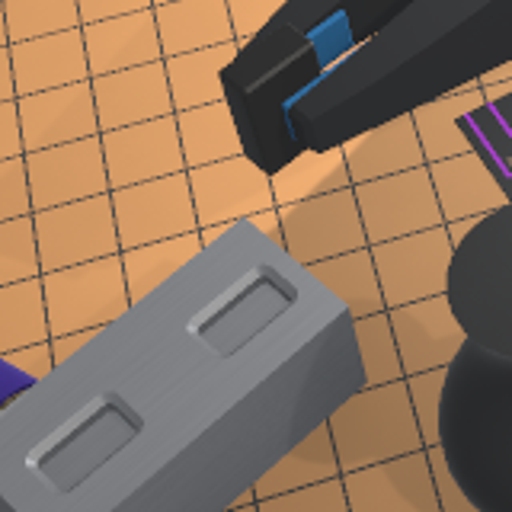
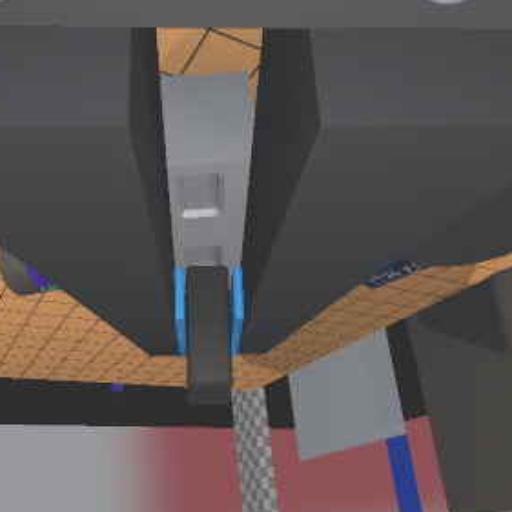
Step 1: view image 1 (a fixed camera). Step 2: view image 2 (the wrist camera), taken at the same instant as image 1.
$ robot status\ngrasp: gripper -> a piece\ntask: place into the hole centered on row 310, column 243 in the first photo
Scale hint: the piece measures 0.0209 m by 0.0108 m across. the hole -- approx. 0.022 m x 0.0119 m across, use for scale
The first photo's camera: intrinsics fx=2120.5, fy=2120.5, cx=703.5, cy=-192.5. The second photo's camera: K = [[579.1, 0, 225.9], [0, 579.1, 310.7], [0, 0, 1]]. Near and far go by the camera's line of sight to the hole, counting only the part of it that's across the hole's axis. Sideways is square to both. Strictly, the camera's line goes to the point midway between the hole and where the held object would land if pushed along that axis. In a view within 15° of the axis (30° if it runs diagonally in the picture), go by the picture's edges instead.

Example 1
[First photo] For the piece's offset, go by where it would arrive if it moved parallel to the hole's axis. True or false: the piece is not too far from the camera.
False
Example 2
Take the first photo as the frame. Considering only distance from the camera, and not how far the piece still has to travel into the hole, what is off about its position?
It is too far from the camera
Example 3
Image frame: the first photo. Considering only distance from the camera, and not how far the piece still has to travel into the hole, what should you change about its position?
Move it closer to the camera
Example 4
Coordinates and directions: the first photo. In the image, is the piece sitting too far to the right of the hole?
Yes
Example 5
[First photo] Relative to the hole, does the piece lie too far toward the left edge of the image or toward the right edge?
It lies too far toward the right edge.
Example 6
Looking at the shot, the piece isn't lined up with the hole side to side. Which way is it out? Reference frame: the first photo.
Right
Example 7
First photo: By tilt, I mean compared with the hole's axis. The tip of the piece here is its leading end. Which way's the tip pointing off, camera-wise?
Toward the camera.
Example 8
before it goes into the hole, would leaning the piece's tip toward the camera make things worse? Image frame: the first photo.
yes
